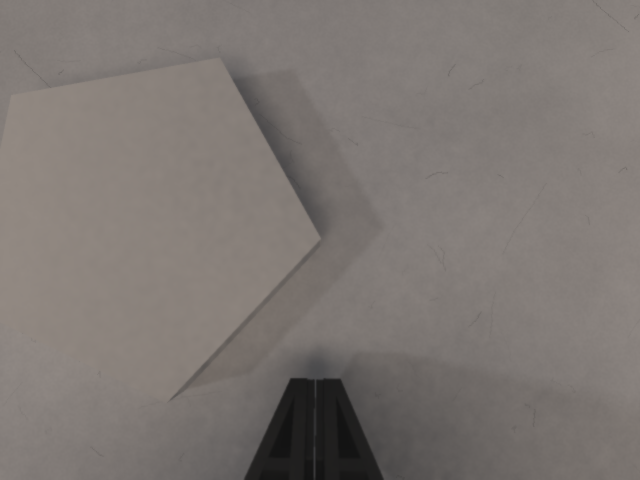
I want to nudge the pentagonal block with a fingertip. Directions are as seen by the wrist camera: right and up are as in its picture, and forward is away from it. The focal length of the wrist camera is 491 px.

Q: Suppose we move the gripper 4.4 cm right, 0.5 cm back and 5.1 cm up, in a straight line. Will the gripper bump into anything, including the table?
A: No.

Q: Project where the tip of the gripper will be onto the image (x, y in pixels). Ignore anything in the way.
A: (509, 184)
